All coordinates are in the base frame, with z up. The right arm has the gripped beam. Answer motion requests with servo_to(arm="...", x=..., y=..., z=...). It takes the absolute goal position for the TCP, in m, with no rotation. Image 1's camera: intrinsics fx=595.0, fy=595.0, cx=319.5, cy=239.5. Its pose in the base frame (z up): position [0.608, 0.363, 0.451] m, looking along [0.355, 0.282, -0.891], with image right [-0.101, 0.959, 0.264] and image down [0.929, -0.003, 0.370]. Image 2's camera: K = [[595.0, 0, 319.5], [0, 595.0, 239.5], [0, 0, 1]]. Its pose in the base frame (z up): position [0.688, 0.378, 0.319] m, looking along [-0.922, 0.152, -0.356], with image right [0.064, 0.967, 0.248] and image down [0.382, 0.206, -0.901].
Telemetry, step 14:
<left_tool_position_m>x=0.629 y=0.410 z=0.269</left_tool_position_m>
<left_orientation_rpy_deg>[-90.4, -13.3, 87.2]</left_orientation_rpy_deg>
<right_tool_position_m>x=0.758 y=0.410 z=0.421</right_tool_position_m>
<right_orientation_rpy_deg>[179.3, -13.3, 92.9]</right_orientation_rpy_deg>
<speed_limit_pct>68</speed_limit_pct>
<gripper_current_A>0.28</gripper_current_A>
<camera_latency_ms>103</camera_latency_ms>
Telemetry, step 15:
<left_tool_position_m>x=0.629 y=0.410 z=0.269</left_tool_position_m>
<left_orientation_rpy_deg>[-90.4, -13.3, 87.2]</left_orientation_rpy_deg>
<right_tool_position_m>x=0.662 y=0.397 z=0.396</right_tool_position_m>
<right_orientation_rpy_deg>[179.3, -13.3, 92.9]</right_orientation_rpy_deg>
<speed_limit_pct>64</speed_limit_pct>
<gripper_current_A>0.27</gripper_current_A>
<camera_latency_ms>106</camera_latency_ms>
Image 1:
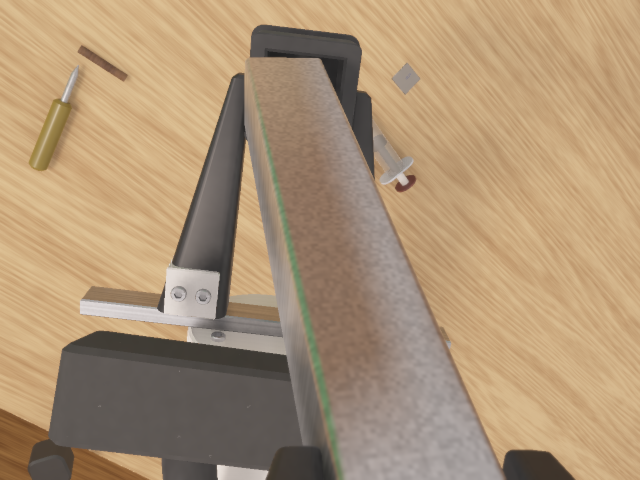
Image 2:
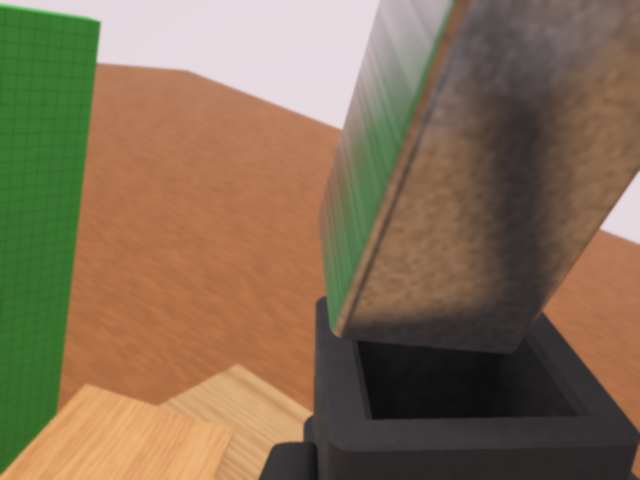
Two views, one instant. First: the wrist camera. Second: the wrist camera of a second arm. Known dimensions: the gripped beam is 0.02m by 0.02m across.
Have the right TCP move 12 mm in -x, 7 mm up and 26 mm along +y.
servo_to(arm="right", x=0.650, y=0.423, z=0.403)
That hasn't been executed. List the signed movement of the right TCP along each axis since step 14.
x=-0.096 y=-0.013 z=-0.025
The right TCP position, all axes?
x=0.662 y=0.397 z=0.396
